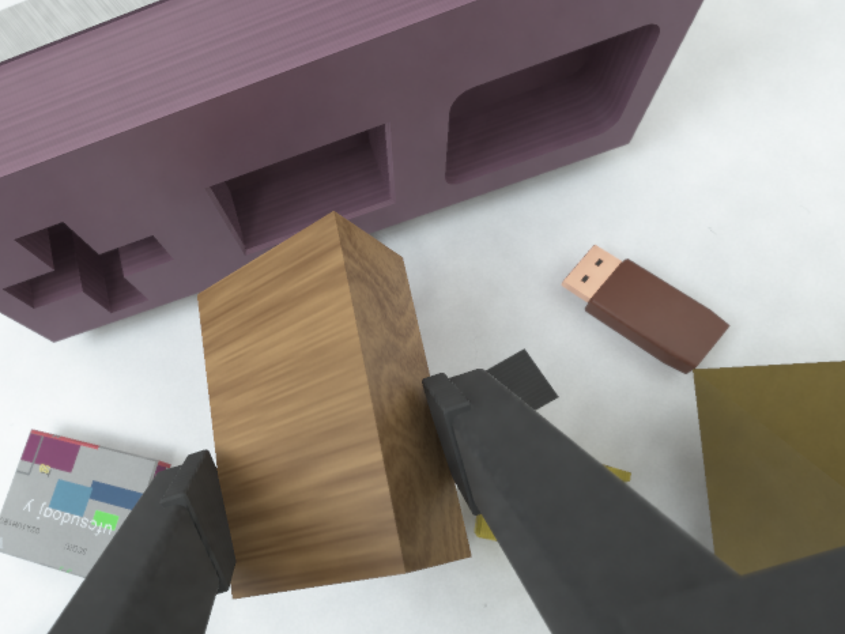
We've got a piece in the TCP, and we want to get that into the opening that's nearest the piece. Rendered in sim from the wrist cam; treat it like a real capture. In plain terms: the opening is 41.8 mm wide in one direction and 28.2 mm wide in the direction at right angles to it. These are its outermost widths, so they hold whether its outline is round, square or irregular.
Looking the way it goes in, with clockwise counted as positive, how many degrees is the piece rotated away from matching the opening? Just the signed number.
-28

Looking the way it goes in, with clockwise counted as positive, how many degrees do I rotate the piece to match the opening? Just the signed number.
+28

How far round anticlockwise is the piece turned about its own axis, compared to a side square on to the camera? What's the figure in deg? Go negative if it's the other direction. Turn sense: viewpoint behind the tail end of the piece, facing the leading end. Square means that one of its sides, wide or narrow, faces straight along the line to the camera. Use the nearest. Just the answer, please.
35

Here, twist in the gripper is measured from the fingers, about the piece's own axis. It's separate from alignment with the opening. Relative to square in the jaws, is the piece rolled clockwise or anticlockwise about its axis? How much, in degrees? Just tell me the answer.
28° anticlockwise

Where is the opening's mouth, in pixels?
[309, 196]

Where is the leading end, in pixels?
[299, 276]

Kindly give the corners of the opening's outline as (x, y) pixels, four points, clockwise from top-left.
[210, 189], [386, 126], [392, 202], [247, 252]

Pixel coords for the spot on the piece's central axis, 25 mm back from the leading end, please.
[316, 374]

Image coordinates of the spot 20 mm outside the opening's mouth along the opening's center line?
[331, 264]

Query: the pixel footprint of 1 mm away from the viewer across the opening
2.6

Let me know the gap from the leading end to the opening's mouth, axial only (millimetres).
21

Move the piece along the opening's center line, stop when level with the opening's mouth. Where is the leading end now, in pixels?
[277, 203]

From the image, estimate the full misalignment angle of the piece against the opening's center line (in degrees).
7
